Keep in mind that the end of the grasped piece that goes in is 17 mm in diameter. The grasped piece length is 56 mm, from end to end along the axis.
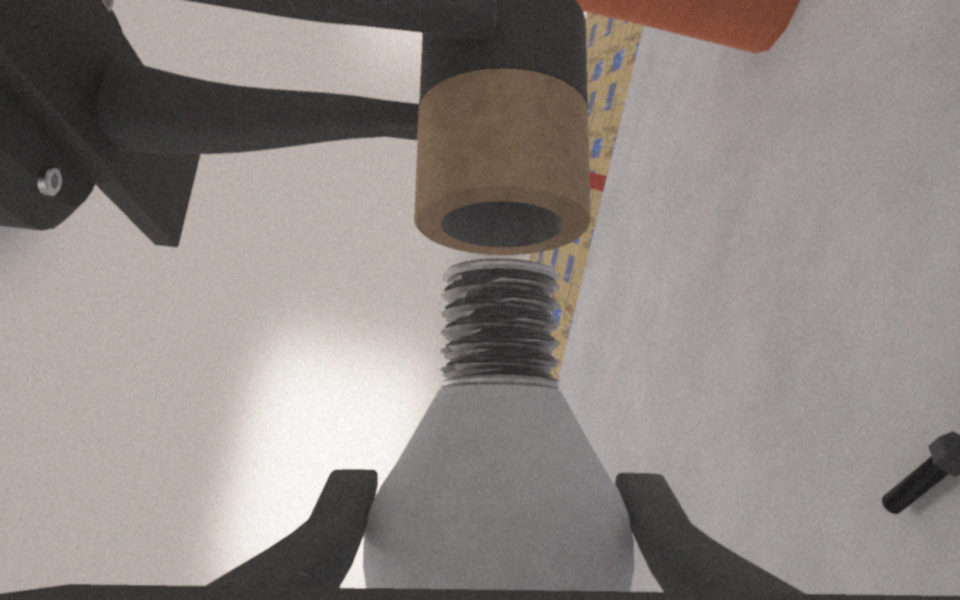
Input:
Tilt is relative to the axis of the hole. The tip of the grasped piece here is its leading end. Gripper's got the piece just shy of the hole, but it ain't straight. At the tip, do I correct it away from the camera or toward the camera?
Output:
Away
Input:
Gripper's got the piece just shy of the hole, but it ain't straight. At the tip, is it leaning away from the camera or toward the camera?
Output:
Toward
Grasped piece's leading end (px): [500, 272]
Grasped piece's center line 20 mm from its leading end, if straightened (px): [499, 412]
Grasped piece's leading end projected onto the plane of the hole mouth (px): [501, 225]
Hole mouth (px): [501, 225]
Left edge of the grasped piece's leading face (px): [447, 271]
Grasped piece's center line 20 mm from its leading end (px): [499, 413]
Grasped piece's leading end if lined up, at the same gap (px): [501, 272]
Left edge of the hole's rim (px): [441, 225]
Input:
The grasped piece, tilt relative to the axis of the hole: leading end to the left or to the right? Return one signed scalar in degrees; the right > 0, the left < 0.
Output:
0.0
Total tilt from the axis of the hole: 4.8 degrees
